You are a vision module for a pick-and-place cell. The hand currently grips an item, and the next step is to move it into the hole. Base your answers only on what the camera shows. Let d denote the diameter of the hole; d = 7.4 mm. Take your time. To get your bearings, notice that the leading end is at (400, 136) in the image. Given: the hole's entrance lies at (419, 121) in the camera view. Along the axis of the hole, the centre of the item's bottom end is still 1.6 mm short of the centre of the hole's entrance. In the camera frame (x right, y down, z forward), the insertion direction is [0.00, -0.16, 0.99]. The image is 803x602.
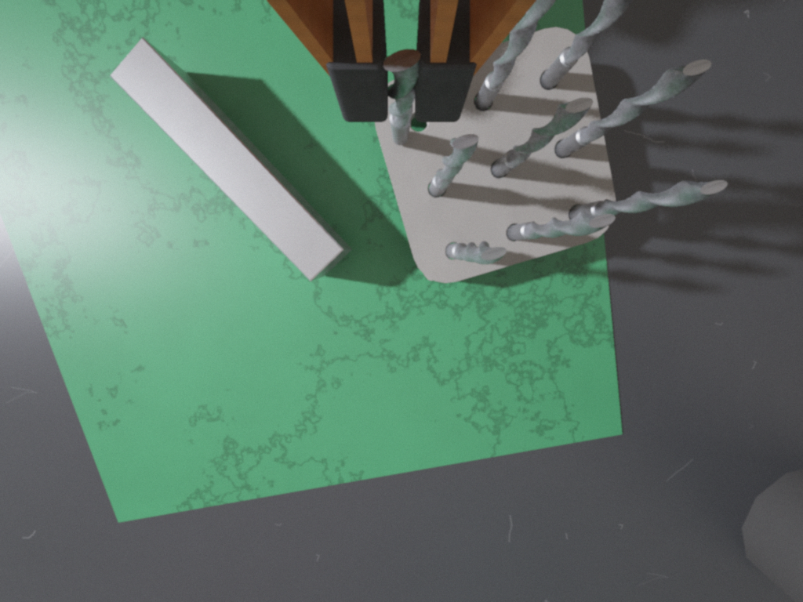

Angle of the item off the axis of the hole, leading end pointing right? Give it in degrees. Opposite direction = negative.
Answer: -1
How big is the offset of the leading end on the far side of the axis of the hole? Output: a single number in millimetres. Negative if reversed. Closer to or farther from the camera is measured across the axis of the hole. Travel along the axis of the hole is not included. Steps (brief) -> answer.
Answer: Leading end at (400, 136), hole at (419, 121)
Gap along the axis ≈ 1.6 mm
Pushed straight in, it lands at (400, 138)
Its miss has a component of 17.6 px toward the camera
Scale that way ≈ 2.61 px/mm
Offset = 17.6 / 2.61 = 6.7 mm
Answer: -6.7
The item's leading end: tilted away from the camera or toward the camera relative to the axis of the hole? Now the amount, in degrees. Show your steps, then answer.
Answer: If it were straight, the item would be seen about 18° from end-on
It's seen about 8° from end-on
Its rear end leans 18 - 8 = 10° toward the camera, so its leading end points away from the camera
Answer: 10 deg away
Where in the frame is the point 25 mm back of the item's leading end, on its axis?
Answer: (400, 124)
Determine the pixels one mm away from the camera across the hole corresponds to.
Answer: 2.6
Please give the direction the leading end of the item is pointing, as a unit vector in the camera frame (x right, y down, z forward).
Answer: [-0.01, -0.32, 0.95]
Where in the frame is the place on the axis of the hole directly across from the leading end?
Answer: (419, 120)
